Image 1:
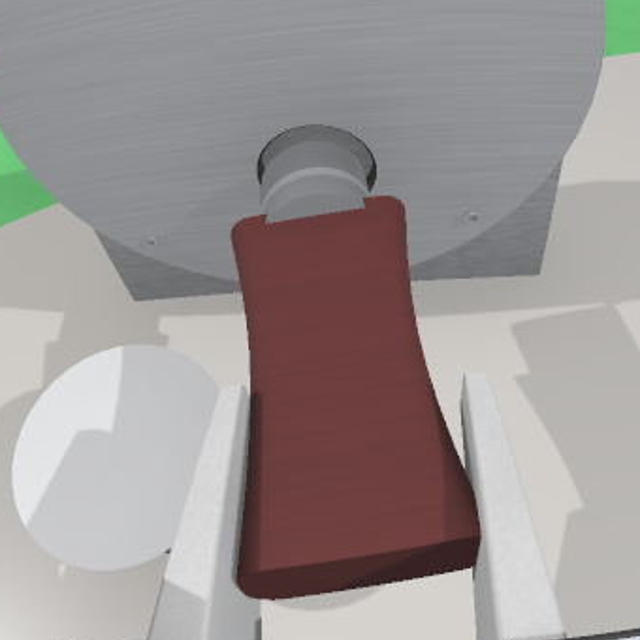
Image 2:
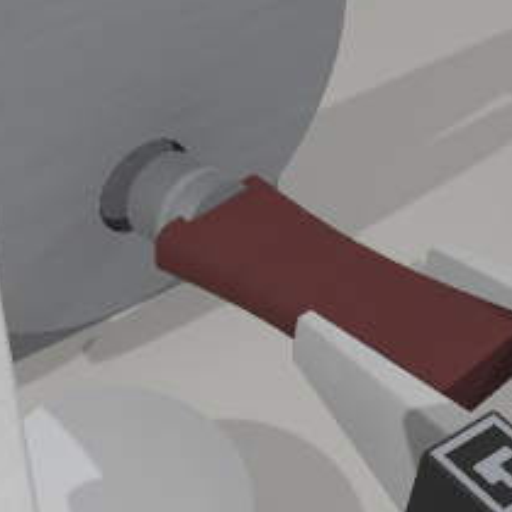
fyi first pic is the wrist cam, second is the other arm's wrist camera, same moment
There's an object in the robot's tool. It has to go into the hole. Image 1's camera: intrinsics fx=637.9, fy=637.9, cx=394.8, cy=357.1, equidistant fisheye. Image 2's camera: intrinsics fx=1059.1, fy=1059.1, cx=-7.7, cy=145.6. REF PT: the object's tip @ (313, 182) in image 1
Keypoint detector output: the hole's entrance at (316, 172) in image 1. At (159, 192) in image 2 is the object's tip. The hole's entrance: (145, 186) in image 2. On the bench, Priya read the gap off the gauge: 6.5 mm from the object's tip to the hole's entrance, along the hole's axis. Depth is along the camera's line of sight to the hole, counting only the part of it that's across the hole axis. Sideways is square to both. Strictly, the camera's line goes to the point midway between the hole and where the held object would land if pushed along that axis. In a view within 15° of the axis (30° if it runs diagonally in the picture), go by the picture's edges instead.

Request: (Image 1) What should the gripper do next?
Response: Tilt the object's rear end 6.2° left and 6.8° away from the camera, pivoting on its tip. Shift the object 2.6 mm away from the camera. Then push it straight in.
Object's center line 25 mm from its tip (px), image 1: (321, 253)
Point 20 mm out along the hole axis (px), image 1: (312, 231)
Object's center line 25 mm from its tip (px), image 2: (231, 234)
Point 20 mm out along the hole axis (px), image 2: (191, 228)
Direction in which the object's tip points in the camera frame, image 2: [-0.59, -0.38, 0.72]
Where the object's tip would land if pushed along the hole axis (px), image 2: (144, 179)
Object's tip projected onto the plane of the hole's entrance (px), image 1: (314, 164)
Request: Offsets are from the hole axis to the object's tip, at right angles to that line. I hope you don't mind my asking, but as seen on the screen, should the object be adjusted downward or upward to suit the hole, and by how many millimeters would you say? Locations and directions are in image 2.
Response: Downward, 1.4 mm
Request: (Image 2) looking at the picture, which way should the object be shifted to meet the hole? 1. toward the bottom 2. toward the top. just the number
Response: 1
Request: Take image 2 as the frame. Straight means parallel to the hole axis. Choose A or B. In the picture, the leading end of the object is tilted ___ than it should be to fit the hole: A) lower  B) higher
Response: A
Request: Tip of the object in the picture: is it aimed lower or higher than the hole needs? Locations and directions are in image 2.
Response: lower
